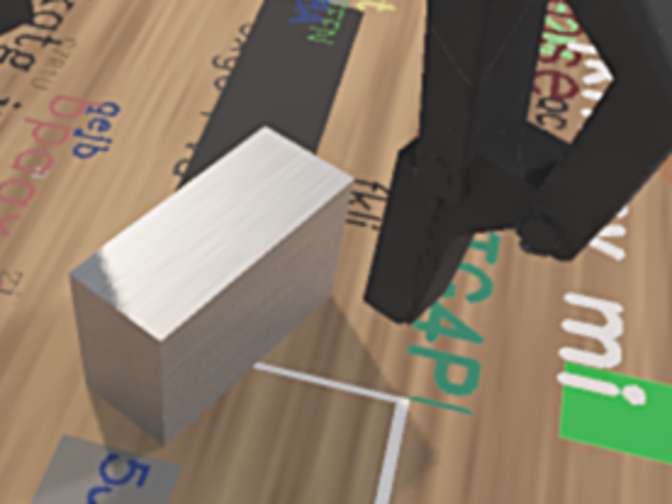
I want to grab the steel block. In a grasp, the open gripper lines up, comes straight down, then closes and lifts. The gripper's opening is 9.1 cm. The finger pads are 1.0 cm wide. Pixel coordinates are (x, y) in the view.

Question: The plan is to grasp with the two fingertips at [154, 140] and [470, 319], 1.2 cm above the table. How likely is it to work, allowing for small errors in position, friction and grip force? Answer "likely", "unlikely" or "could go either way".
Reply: could go either way
